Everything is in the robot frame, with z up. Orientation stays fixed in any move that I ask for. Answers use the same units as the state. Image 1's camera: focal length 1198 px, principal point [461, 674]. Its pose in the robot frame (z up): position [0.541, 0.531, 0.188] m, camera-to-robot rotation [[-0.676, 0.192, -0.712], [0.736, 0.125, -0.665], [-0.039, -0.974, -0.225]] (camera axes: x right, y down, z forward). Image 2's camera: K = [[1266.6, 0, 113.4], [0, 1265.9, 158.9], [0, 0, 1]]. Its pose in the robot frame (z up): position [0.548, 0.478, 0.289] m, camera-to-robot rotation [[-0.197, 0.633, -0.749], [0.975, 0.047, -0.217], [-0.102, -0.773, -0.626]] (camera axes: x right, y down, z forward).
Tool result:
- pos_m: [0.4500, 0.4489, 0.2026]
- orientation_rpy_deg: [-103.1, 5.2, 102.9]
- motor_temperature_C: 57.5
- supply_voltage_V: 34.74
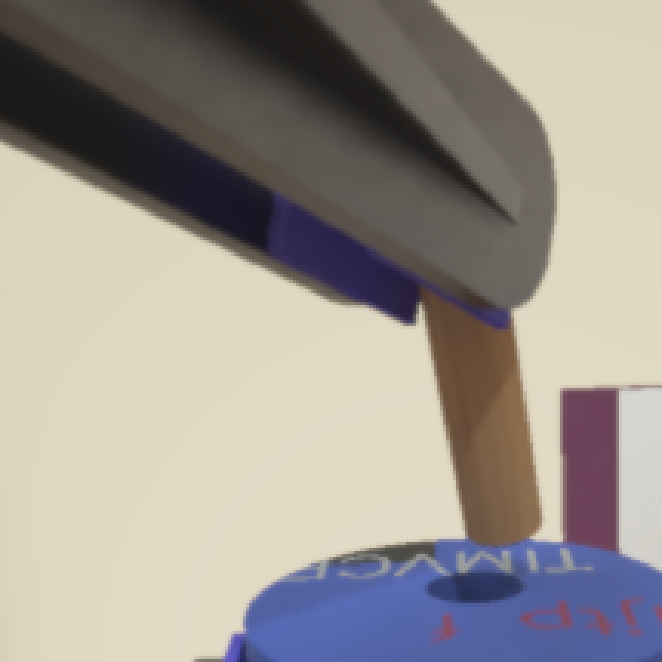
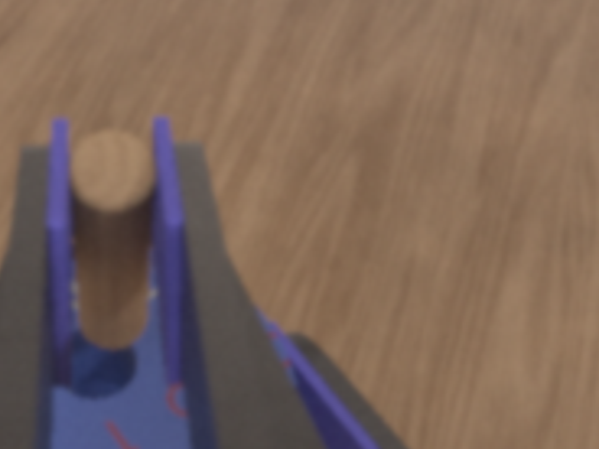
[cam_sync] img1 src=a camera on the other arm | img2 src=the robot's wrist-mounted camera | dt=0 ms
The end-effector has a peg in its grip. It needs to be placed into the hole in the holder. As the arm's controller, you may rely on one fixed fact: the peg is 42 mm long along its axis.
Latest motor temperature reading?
57.5 C

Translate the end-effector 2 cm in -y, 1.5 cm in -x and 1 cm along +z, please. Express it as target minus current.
[-0.0150, -0.0200, 0.0100]

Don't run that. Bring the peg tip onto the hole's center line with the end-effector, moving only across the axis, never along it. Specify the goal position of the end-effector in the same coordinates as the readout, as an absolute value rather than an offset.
[0.4529, 0.4470, 0.2025]
